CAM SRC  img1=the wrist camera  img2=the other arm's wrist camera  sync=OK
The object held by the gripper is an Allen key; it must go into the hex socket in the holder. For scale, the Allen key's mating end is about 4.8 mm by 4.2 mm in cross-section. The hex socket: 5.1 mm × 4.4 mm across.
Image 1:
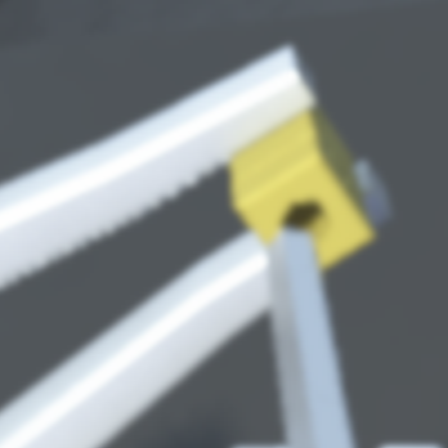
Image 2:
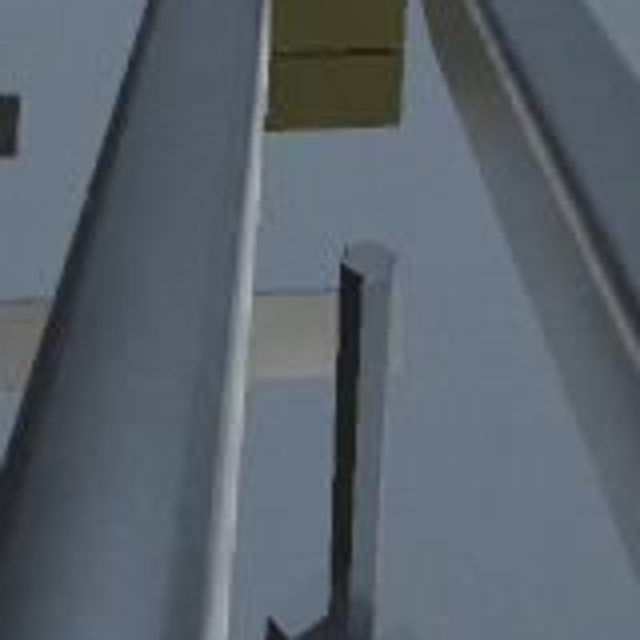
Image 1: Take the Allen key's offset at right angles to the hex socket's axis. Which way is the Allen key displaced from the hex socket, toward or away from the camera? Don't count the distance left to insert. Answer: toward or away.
toward

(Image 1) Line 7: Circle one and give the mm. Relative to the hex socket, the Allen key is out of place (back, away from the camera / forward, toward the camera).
Forward, toward the camera, 3 mm

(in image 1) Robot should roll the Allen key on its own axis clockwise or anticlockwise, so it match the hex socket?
anticlockwise

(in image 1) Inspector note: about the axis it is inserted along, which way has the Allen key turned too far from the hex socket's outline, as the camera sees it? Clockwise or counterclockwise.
clockwise

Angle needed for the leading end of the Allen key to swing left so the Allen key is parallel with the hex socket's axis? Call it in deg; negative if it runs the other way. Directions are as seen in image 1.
0
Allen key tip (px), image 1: (291, 254)
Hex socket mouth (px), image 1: (305, 223)
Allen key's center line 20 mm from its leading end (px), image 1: (306, 345)
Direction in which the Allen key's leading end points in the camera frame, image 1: [-0.13, -0.47, 0.87]
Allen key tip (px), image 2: (368, 258)
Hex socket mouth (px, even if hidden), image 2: (326, 92)
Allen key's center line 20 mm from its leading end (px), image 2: (361, 432)
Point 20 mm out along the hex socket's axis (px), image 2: (321, 290)
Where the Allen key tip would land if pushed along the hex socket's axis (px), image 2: (376, 93)
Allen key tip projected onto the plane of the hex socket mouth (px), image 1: (281, 193)
